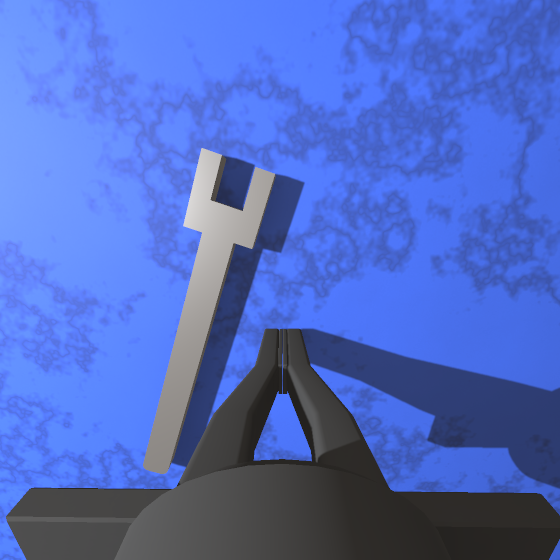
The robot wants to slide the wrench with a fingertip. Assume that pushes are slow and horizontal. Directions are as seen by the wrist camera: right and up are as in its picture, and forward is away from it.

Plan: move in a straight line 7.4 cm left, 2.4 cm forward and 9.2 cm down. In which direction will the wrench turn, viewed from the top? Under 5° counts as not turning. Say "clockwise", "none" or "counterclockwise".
none
